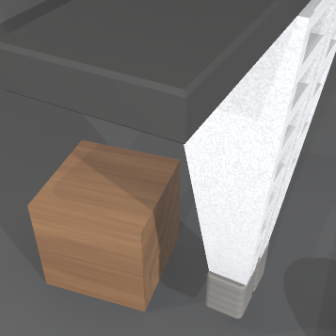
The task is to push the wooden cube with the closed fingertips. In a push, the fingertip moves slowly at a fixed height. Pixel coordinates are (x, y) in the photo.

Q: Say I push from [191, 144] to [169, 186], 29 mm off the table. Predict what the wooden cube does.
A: It slides, and turns clockwise by about 25° (seen from above).
